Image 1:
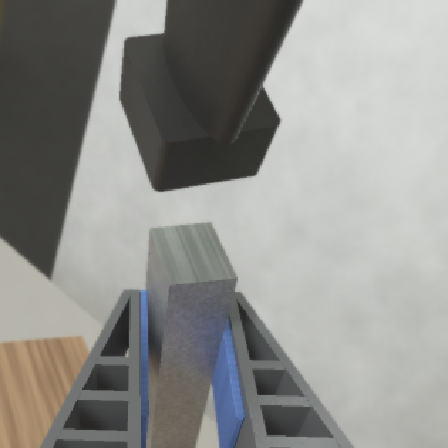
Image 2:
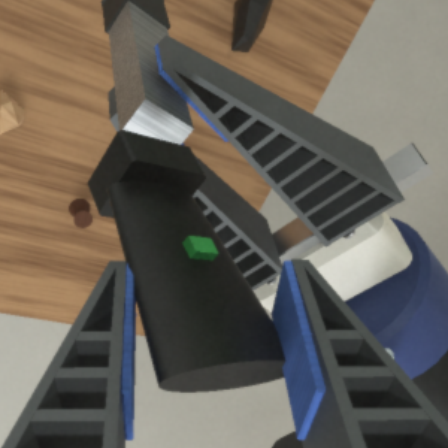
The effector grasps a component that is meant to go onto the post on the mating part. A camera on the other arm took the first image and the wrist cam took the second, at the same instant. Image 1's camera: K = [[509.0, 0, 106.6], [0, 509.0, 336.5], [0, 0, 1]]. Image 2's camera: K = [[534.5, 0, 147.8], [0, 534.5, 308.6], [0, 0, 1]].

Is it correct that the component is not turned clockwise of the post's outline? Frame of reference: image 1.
Yes

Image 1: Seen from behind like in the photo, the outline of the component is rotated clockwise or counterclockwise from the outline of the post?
counterclockwise

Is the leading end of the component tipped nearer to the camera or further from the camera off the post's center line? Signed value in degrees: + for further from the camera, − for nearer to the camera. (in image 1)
16

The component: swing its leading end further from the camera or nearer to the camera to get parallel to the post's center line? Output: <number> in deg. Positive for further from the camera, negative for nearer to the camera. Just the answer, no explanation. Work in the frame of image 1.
-16

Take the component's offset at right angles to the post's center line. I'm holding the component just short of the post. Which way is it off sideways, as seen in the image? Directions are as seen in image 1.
Left.

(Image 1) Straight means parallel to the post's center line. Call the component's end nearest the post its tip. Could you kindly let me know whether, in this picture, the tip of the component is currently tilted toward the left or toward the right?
The tip is tilted toward the left.

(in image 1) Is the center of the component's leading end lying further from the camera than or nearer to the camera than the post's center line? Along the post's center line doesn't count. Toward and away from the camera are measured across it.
Further

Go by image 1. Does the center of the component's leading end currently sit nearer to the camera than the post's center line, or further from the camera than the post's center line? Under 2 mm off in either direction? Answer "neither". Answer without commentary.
Further

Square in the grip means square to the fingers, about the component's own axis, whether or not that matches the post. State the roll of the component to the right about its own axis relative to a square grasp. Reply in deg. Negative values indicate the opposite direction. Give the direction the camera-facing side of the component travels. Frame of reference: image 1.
-32
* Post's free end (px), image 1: (191, 251)
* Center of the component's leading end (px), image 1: (186, 134)
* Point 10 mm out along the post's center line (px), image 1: (198, 204)
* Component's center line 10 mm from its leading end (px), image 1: (199, 80)
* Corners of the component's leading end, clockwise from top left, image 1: (117, 95), (214, 81), (260, 176), (153, 194)
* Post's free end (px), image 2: (156, 131)
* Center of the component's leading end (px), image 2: (139, 165)
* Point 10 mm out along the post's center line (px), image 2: (160, 153)
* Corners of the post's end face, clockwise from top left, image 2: (145, 98), (193, 128), (167, 160), (119, 133)
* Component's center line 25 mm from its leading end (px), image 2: (175, 243)
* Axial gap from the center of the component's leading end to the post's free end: 18.9 mm
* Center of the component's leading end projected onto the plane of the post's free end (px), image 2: (133, 122)
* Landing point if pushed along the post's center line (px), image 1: (175, 229)

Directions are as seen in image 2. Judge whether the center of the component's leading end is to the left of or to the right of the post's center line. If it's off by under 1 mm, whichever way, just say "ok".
Left

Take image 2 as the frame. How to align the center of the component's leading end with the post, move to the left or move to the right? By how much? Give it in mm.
5.9 mm right

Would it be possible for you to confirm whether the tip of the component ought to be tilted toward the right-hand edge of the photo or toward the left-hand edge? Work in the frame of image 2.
It ought to be tilted toward the right-hand edge.

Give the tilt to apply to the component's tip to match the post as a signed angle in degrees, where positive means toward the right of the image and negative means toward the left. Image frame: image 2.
+12°
